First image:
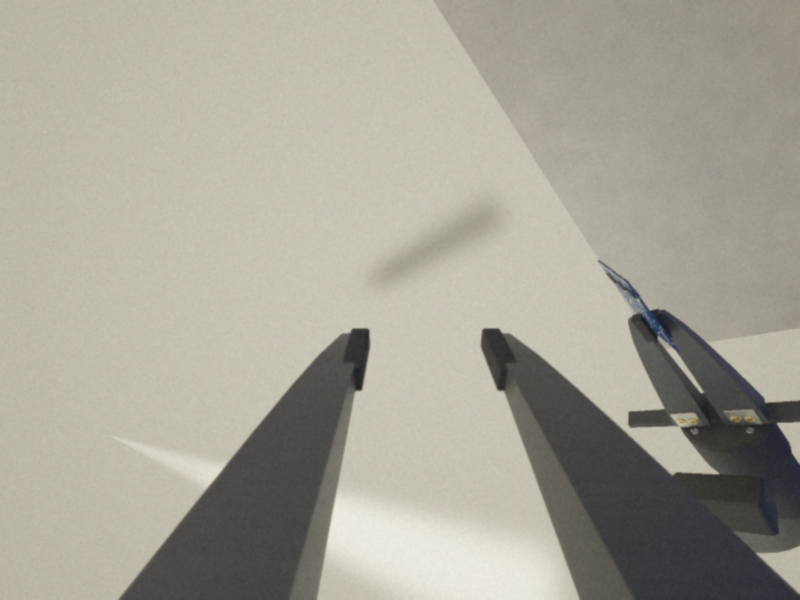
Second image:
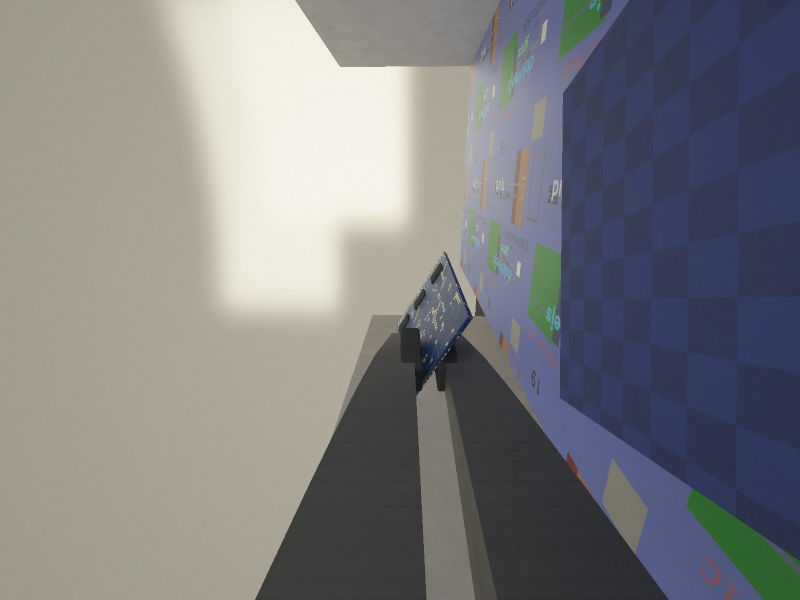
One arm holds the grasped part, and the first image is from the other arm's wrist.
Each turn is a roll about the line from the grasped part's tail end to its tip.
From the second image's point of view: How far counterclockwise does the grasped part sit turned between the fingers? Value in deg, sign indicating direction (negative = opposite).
-30
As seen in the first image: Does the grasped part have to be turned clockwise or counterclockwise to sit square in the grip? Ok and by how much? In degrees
30° clockwise
